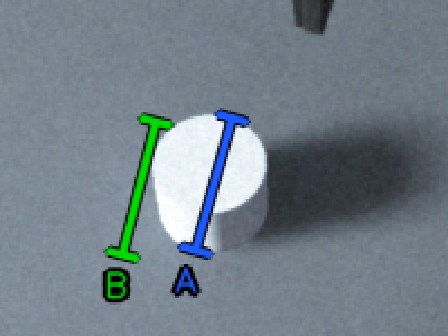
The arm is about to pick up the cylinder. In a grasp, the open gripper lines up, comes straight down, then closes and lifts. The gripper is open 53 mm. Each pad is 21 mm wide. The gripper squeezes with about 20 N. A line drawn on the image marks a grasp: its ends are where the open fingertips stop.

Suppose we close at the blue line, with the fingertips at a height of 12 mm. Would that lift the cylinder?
Yes
